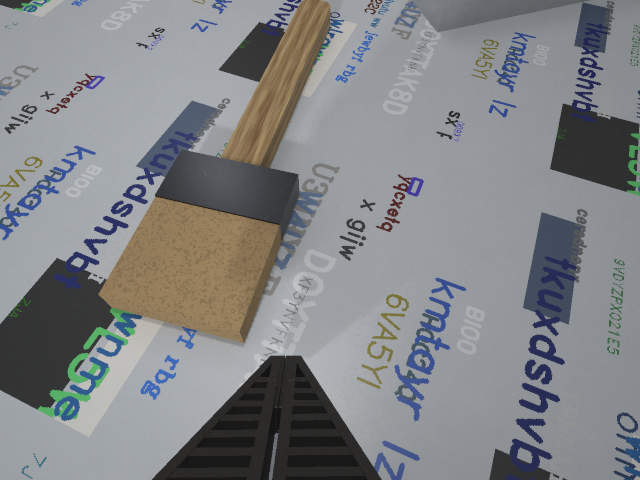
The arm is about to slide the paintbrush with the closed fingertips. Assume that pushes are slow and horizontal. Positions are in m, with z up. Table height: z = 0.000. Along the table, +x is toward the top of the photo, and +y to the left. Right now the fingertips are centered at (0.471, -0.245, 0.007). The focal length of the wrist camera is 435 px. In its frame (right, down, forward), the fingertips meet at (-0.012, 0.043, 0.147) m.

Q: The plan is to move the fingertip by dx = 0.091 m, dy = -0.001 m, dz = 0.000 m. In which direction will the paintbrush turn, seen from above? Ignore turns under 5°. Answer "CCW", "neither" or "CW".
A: neither

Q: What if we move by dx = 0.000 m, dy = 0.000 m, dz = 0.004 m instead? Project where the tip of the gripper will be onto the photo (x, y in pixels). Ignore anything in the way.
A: (285, 363)

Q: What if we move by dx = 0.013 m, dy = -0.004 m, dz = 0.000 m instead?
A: (297, 329)

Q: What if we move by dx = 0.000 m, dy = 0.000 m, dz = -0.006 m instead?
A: (286, 371)

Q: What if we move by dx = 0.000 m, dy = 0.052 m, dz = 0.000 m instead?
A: (129, 367)

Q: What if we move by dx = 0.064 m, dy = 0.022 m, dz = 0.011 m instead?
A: (235, 193)
